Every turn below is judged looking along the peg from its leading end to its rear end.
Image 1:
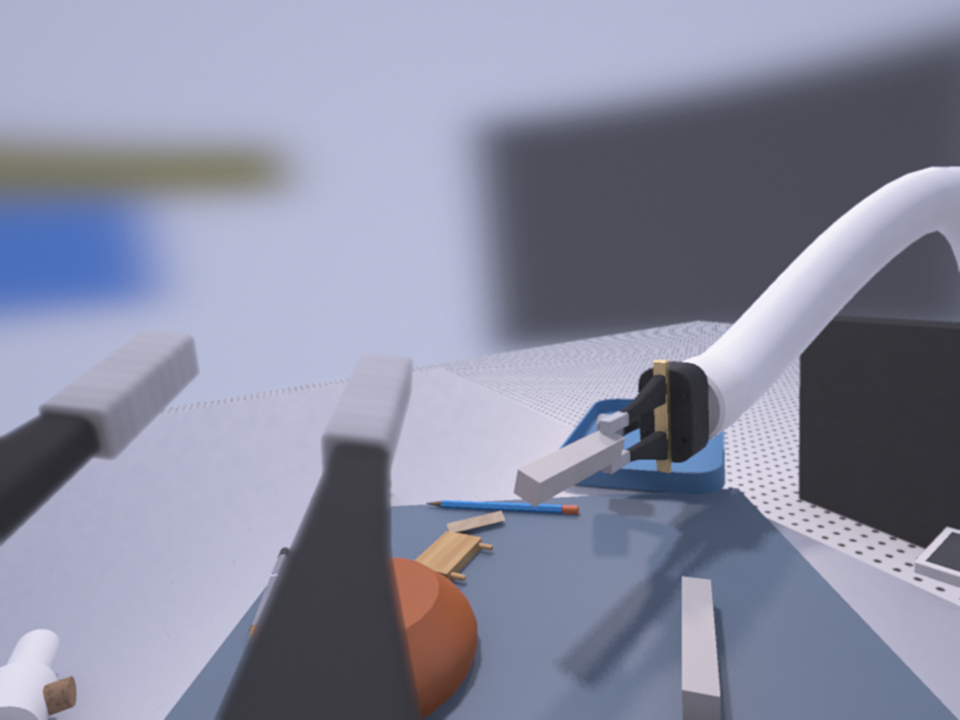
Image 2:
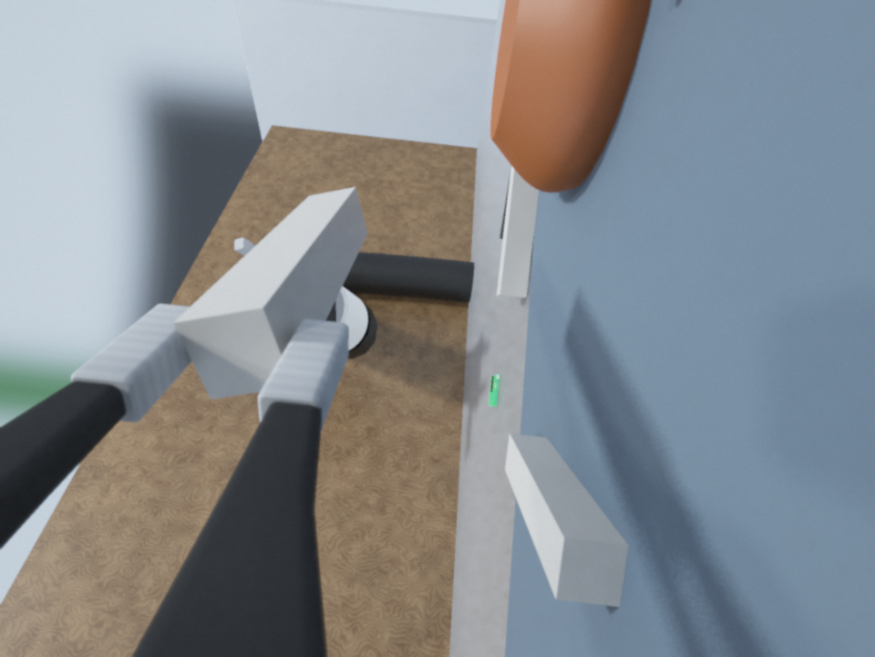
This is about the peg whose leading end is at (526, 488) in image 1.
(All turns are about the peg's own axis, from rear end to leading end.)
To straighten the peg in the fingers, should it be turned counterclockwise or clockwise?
counterclockwise
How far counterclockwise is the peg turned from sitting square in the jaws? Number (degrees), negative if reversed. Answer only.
-17
